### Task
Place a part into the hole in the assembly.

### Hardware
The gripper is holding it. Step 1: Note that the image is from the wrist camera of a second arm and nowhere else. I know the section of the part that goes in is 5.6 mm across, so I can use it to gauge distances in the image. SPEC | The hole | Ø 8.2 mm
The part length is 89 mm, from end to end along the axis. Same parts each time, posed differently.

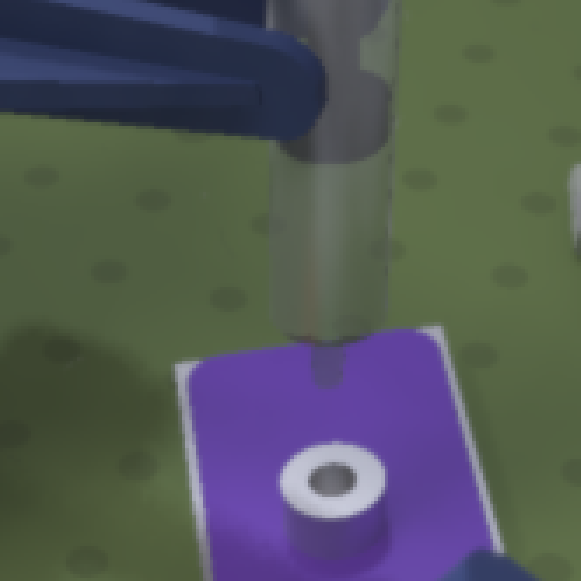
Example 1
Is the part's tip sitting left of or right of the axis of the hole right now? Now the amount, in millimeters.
0 mm
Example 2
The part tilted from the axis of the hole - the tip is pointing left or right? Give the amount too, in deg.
3° left
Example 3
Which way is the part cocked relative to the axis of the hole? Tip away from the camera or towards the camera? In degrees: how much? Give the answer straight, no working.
5° towards
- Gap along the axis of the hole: 25 mm

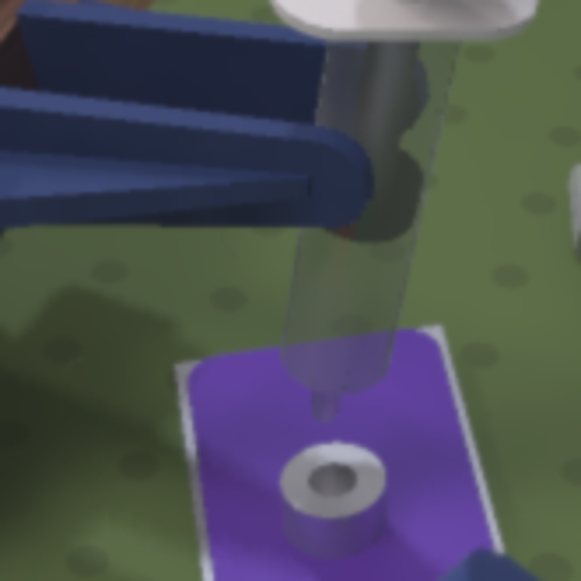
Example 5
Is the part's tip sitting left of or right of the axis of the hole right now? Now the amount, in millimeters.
1 mm left
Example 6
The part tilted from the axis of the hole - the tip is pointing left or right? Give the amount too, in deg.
10° left
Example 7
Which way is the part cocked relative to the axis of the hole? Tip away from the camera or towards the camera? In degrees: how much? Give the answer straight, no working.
2° away
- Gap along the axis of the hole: 10 mm
